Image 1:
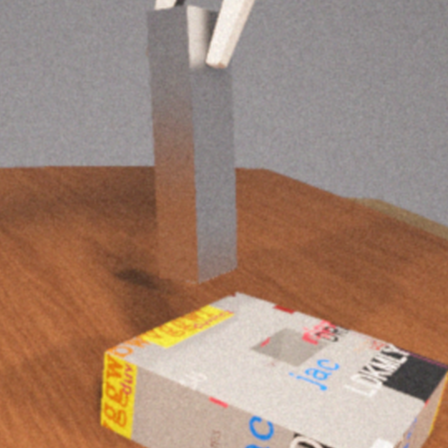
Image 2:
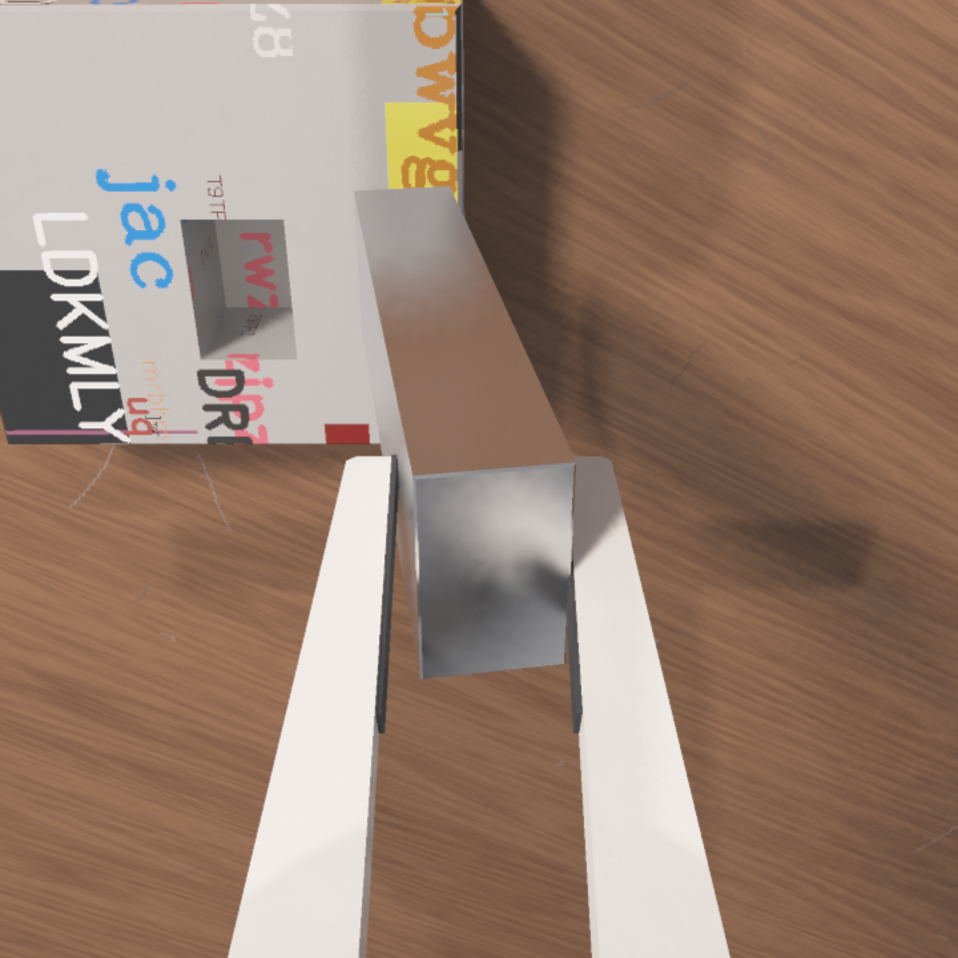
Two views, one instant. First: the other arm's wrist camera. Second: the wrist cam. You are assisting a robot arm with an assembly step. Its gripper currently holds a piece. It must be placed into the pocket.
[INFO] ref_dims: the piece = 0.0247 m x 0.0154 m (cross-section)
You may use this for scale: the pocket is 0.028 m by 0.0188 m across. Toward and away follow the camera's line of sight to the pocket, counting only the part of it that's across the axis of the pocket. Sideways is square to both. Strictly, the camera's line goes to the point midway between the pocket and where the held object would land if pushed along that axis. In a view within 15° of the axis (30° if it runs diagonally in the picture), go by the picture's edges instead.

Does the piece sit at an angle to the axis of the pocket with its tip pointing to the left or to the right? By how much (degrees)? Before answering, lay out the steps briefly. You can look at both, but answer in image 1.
Tip at (199, 273)
50 mm back along its center line: (194, 125)
If it were straight, that would be at (215, 127)
The difference has a component of 22.1 px to the left
At about 3.09 px/mm, that's 22.1 / 3.09 = 7.2 mm
Its rear end leans asin(7.2 / 50) = 8° that way, so its tip points to the right
Answer: 8° right
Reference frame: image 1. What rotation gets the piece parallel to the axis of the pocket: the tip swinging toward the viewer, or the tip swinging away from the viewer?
Away
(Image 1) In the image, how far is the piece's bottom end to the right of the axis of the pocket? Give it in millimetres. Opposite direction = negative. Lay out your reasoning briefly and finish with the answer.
Tip at (199, 273), pocket at (291, 345)
Gap along the axis ≈ 20.4 mm
Pushed straight in, it lands at (192, 327)
Its miss has a component of 100.0 px to the left
Scale that way ≈ 2.85 px/mm
Offset = 100.0 / 2.85 = 35.1 mm
Answer: -35.1
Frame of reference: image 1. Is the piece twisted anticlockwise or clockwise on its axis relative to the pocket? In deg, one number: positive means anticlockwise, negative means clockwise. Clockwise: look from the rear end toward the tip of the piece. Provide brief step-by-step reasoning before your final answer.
Across its tip, its midline runs from (180, 270) to (218, 275)
Matched to the pocket, that would run from (180, 270) to (218, 275)
So it's rolled about 0°
Answer: 0
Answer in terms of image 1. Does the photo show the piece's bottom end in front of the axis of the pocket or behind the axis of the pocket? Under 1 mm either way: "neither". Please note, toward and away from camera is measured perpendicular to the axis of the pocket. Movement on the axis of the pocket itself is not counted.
Behind
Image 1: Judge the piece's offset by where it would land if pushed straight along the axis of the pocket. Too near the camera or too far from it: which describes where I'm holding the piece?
Too far from it.
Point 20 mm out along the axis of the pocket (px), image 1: (300, 292)
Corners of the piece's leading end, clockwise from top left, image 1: (159, 278), (200, 263), (236, 268), (198, 283)
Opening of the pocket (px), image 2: (240, 291)
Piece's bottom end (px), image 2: (404, 261)
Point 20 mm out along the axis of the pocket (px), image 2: (219, 336)
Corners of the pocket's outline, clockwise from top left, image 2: (179, 219), (283, 219), (297, 359), (200, 359)
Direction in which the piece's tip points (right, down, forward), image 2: [-0.16, -0.52, 0.84]
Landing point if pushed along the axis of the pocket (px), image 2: (410, 221)
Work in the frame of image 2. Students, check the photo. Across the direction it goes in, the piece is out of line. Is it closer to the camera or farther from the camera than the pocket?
Closer
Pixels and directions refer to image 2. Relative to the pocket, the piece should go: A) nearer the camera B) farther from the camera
B
